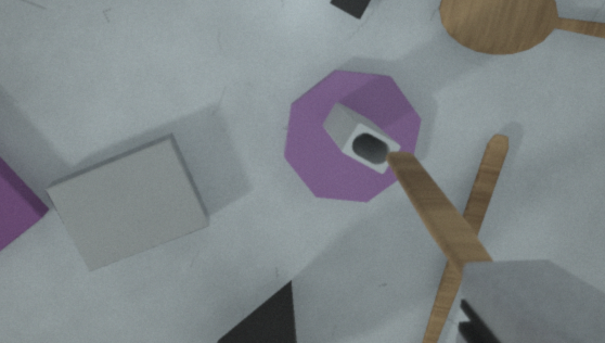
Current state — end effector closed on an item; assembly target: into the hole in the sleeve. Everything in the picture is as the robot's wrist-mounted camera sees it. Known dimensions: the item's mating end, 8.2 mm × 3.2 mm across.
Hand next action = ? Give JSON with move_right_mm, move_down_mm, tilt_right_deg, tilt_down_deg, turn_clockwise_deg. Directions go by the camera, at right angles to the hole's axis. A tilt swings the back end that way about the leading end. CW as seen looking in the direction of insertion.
{"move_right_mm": -7.1, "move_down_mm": -0.7, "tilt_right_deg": 6, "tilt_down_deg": 0, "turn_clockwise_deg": 31}
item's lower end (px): [397, 154]
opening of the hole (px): [371, 148]
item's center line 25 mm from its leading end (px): [414, 178]
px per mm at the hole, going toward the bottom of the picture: 3.2
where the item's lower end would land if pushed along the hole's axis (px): [394, 151]
